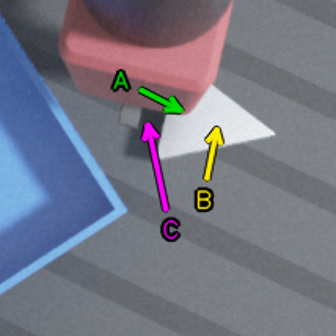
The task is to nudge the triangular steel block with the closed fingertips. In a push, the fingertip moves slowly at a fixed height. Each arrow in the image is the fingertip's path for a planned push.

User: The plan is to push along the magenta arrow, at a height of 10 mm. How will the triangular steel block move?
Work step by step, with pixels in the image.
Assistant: The push goes from [165, 209] to [148, 125].
In the image, it goes mostly up.
The center of mass is at [201, 120].
The push's line passes left of the center of mass.
Pushing up, left of the center of mass, turns it clockwise.
Answer: It slides, and turns clockwise by about 40° (seen from above).
